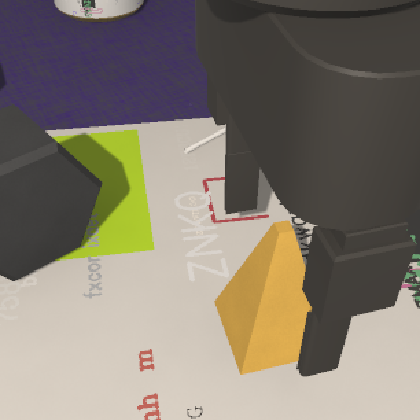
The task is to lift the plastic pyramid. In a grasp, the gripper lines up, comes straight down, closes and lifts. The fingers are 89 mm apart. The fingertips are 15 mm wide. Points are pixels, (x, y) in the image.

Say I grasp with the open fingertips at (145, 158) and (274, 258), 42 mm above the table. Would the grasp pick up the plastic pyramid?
No.
